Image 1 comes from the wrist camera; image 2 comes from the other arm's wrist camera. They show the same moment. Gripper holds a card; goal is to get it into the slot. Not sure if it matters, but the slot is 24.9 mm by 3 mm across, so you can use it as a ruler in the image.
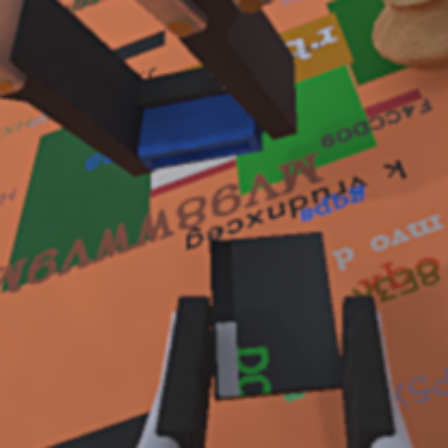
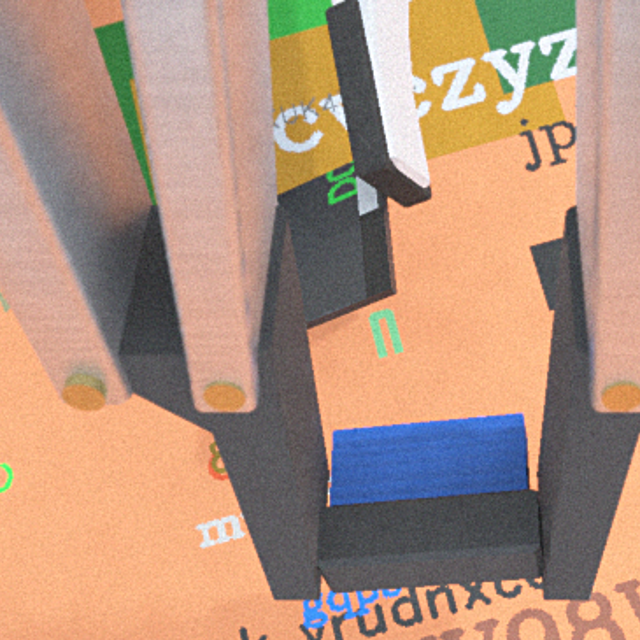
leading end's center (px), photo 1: (266, 237)
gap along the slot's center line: 24.6 mm

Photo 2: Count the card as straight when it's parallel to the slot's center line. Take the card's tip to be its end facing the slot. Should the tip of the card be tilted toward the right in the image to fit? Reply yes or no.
no

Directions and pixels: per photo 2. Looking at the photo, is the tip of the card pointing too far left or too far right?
It's pointing too far right.
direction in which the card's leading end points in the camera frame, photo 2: [0.10, 0.86, -0.50]
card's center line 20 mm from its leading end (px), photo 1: (273, 329)

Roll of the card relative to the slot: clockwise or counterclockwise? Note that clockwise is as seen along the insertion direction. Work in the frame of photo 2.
clockwise
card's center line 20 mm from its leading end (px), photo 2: (325, 228)

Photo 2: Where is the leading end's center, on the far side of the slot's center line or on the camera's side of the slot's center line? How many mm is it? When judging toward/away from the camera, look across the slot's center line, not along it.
3.6 mm to the far side

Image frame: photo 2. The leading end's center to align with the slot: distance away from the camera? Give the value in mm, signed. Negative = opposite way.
-3.6

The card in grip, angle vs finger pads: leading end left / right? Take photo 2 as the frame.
right
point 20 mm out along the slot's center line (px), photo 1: (193, 229)

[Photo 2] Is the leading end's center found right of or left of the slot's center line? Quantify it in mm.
16.4 mm left

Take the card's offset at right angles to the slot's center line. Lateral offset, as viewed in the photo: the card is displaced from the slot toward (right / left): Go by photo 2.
Left
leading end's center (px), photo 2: (330, 316)
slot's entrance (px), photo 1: (200, 154)
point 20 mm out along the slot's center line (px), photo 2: (430, 329)
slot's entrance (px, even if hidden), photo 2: (430, 432)
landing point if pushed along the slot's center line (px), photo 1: (267, 141)
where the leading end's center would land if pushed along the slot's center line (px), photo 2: (324, 442)
